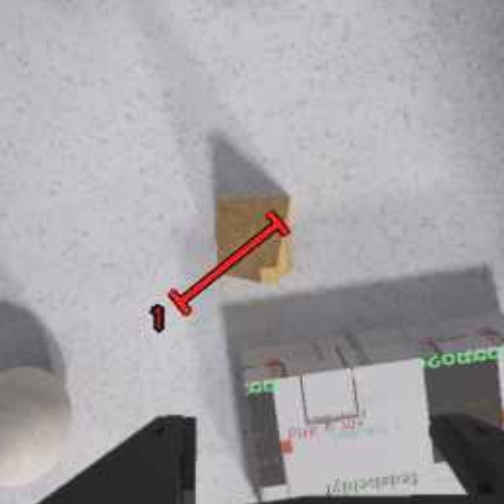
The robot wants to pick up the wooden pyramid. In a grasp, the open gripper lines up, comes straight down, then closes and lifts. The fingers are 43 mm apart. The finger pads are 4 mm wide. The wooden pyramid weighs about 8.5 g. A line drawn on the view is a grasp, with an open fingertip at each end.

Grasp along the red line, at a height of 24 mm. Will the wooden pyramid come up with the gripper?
No
